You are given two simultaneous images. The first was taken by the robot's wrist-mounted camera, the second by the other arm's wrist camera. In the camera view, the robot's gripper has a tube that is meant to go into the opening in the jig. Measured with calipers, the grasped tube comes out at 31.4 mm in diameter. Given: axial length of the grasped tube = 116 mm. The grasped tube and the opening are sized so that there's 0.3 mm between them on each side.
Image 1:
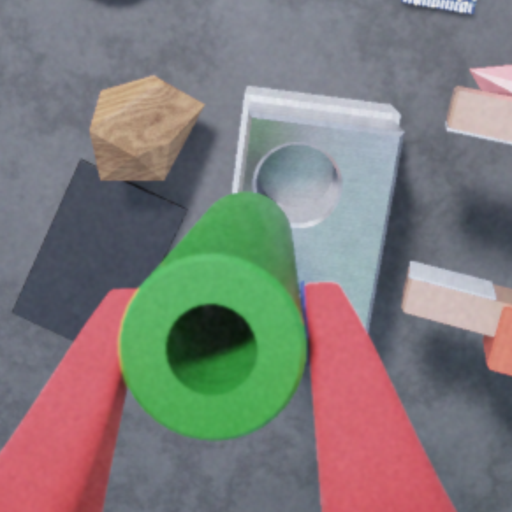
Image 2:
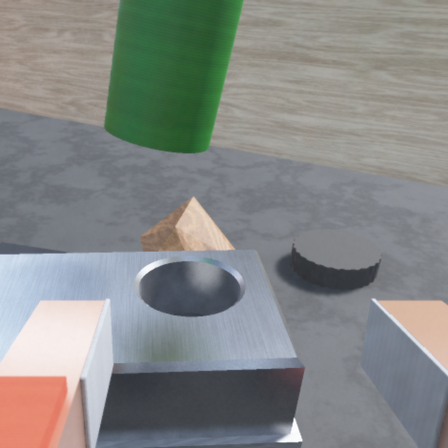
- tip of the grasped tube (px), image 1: (245, 238)
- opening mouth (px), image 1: (297, 185)
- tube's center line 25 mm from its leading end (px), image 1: (241, 251)
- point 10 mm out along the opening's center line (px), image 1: (298, 192)
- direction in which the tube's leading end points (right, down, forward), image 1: [0.06, -0.01, 1.00]
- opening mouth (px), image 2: (189, 283)
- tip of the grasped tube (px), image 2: (157, 135)
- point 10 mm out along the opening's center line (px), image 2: (190, 255)
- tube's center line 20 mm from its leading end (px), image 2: (170, 62)
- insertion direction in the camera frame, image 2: [-0.01, 0.84, 0.55]
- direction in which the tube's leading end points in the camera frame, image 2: [-0.20, 0.84, 0.50]
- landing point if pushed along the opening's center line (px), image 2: (158, 256)
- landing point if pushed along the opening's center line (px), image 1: (249, 202)
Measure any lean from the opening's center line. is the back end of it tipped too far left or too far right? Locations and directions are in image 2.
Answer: right
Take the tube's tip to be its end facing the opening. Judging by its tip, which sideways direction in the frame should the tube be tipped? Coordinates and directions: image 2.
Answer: Right
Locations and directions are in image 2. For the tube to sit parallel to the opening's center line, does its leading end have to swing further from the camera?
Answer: yes
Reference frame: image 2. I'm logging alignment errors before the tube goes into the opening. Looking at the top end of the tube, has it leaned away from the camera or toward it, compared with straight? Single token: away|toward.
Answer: away
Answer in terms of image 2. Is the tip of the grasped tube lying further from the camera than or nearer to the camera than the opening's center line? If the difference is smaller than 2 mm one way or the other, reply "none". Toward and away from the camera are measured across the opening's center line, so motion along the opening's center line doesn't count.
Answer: further
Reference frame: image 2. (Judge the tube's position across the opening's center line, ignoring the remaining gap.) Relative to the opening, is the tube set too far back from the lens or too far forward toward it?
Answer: Too far back from the lens, 16.9 mm.
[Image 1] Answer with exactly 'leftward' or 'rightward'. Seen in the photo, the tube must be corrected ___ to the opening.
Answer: rightward
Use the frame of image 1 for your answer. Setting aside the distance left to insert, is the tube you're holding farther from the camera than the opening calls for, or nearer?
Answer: Farther
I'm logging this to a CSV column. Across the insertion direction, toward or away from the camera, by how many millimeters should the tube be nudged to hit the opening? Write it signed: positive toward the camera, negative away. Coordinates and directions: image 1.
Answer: 6.7
